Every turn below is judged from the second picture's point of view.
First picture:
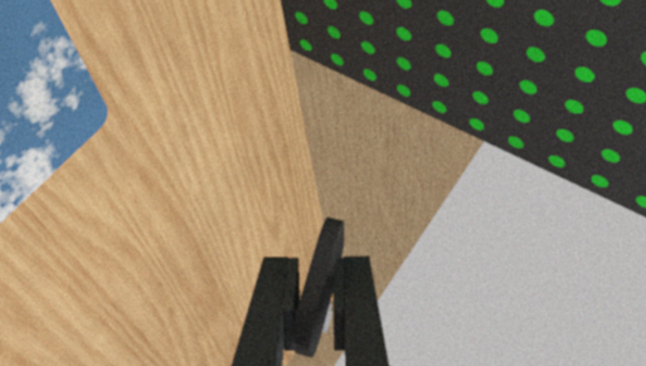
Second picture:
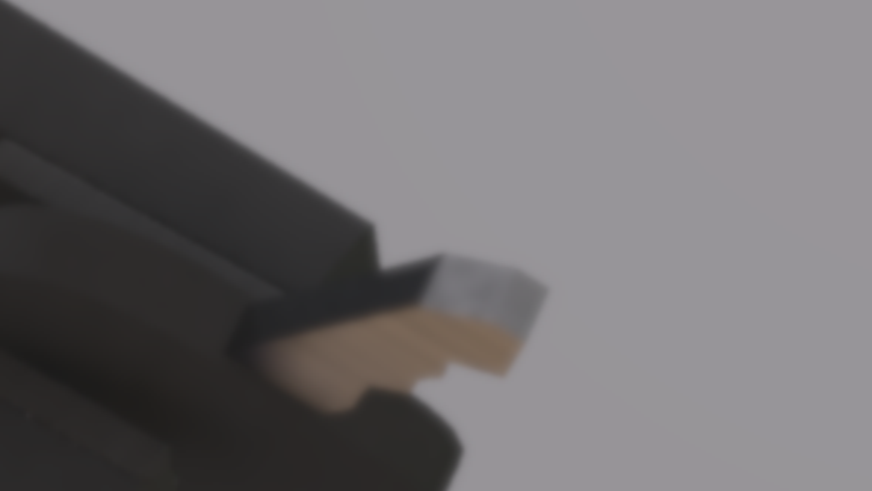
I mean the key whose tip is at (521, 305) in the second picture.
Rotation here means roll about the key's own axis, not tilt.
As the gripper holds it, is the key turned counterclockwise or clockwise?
counterclockwise
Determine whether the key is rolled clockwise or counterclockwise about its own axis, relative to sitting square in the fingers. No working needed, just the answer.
counterclockwise
